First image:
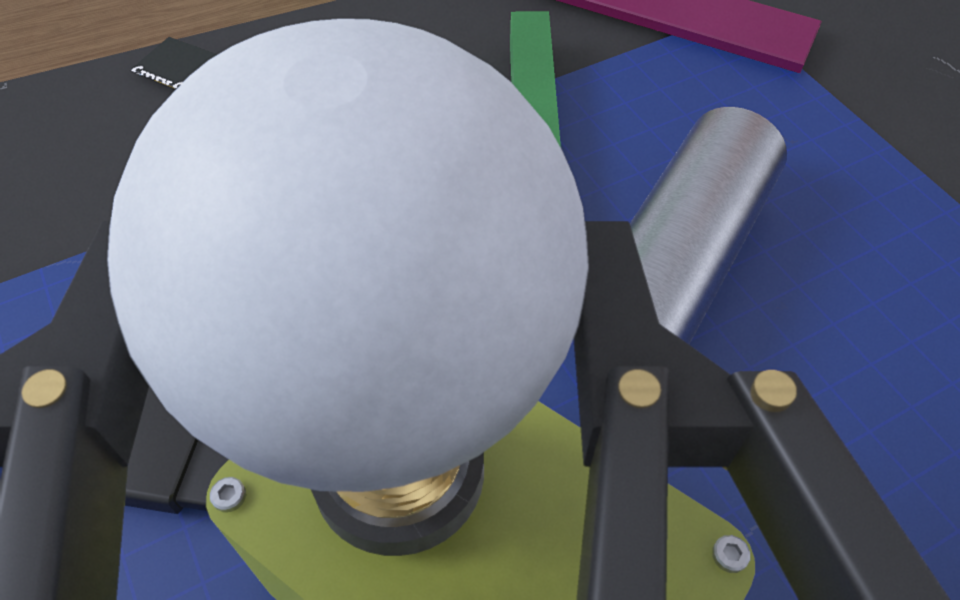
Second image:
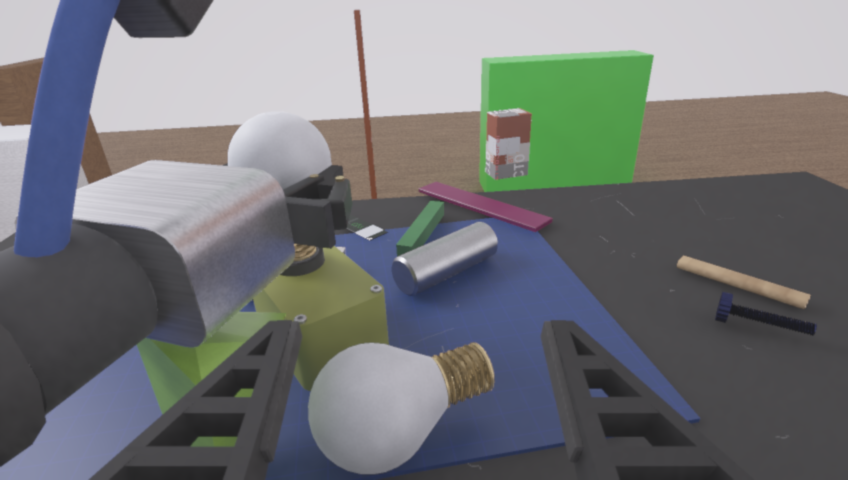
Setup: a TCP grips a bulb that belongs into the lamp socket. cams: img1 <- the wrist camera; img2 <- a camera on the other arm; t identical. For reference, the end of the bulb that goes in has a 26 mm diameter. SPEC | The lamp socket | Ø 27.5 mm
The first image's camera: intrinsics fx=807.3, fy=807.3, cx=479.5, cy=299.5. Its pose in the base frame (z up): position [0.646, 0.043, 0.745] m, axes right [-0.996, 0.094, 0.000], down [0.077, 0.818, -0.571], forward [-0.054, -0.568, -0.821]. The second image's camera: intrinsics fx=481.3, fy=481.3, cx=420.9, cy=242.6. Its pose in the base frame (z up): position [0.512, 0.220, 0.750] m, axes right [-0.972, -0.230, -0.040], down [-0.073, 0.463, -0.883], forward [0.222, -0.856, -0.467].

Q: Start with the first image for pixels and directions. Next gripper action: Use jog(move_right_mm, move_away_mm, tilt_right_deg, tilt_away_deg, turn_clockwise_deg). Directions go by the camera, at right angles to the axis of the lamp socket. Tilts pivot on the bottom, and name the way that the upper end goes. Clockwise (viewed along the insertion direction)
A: jog(0.2, 0.0, -1, 0, 0)
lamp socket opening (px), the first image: [395, 454]
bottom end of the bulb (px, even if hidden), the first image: [394, 454]
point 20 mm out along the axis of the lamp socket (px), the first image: [385, 405]
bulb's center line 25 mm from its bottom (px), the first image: [382, 389]
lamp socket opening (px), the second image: [296, 252]
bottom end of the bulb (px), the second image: [296, 252]
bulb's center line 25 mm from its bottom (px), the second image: [290, 216]
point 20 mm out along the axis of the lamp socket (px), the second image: [291, 224]
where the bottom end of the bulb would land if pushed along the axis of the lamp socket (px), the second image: [296, 252]
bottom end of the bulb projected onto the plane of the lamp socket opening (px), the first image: [394, 454]
